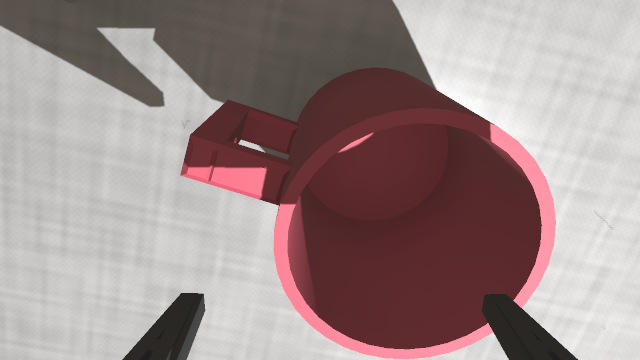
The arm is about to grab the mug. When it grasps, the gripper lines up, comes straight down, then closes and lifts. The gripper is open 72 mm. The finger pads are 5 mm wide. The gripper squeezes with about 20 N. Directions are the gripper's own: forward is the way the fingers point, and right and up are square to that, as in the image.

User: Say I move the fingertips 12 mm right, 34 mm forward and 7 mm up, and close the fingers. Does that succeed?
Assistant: No.

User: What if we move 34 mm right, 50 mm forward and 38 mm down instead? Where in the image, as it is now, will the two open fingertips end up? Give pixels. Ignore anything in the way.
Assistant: (327, 307) and (508, 308)

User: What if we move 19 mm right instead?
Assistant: (279, 301) and (556, 302)

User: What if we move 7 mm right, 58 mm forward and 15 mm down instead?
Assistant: (261, 244) and (443, 245)

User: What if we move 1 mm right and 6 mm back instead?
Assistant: (204, 316) and (496, 317)

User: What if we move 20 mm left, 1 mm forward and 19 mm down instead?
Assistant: (140, 356) and (401, 356)

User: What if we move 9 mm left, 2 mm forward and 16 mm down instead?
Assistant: (180, 346) and (440, 347)

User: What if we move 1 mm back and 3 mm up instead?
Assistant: (203, 293) and (484, 294)

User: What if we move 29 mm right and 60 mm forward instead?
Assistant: (316, 207) and (501, 208)
